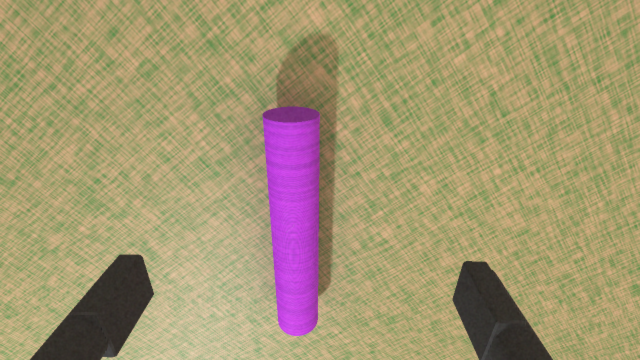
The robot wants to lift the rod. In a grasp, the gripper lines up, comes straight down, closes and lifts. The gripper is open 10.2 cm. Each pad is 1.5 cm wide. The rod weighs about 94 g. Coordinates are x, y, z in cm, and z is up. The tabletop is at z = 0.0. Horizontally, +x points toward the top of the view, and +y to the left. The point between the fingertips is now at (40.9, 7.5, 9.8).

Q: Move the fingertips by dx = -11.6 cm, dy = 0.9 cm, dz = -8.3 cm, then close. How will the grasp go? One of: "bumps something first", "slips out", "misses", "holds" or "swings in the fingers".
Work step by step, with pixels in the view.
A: Open fingertips: (231, 310) and (371, 313)
Their height above the table: 1.5 cm
Way in: clear.
The fingers overlap it by 1.5 cm from their tips.
Width at the pads: 2.8 cm
Once gripped, the pads press on it about 5° from head-on.
Weight: about 94 g
Center of mass: (295, 234), 7.2 cm horizontally from the middle of where it's gripped
The pads can hold that.
Answer: holds
